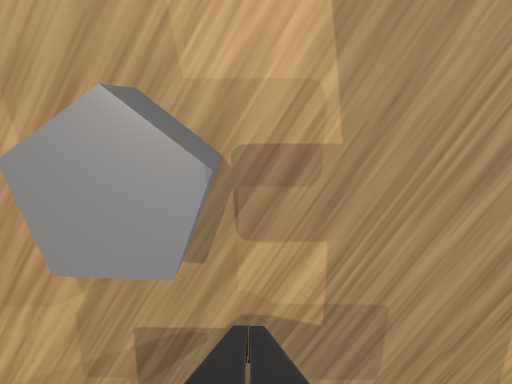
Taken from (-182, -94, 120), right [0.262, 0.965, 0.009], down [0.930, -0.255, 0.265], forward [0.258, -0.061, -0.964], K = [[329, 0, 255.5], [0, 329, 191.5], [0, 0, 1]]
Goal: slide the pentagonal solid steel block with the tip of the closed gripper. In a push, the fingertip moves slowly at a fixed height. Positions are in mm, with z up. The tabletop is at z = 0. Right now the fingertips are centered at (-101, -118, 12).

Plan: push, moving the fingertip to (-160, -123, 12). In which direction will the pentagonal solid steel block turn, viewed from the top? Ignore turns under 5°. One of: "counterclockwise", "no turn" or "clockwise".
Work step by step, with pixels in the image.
The push goes from (248, 329) to (188, 188).
In the image, it goes mostly up.
The center of mass is at (125, 186).
The push's line passes right of the center of mass.
Pushing up, right of the center of mass, turns it counterclockwise.
Answer: counterclockwise

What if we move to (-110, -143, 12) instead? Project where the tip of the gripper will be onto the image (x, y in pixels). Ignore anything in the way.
(179, 325)

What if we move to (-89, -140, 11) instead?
(203, 366)

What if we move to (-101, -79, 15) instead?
(351, 310)
